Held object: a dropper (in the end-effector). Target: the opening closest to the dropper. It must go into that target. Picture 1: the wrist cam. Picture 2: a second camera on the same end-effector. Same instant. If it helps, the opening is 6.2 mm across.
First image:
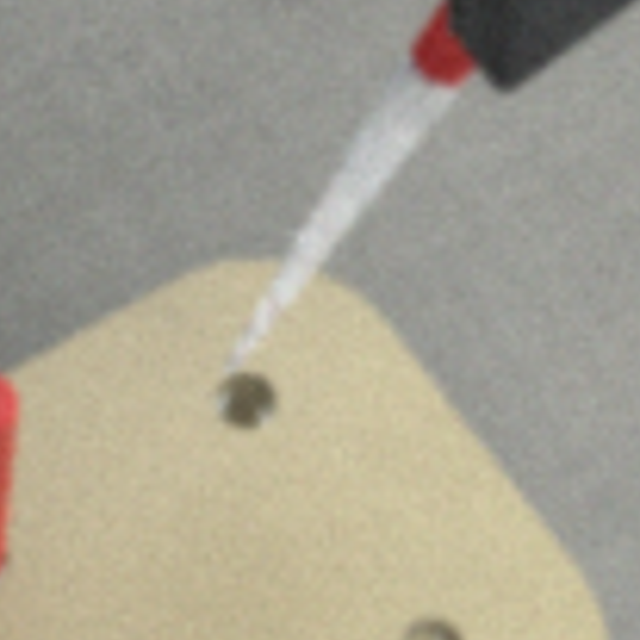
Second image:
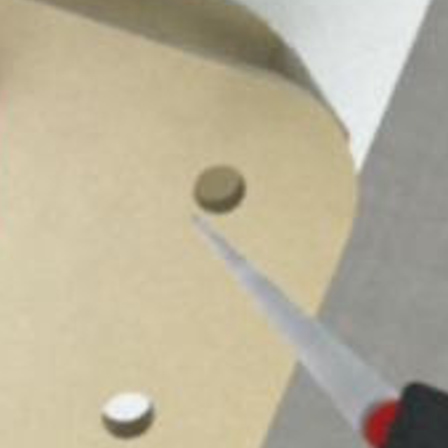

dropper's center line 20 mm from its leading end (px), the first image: (318, 239)
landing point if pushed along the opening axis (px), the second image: (183, 182)
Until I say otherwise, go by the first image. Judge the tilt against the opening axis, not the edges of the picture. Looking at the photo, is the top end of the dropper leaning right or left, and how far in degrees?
Right, 12°
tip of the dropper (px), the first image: (228, 369)
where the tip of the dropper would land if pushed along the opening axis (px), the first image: (212, 425)
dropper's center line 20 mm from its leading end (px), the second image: (274, 303)
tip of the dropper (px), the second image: (194, 219)
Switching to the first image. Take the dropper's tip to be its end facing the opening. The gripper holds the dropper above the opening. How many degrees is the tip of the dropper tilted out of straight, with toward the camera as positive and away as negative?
+15°
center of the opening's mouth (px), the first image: (246, 400)
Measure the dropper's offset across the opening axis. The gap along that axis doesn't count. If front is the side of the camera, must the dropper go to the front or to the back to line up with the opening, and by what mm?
To the back, 3.6 mm.
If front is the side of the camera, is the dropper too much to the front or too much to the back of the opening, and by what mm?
Too much to the front, 3.6 mm.
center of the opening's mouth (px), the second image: (219, 189)
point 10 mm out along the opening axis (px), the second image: (230, 219)
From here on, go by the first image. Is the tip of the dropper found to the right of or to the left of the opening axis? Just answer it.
left
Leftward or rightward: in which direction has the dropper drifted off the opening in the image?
Leftward
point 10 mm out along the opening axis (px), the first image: (260, 356)
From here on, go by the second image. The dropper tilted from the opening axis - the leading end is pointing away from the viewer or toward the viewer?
toward
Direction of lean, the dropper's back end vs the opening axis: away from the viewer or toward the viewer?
away
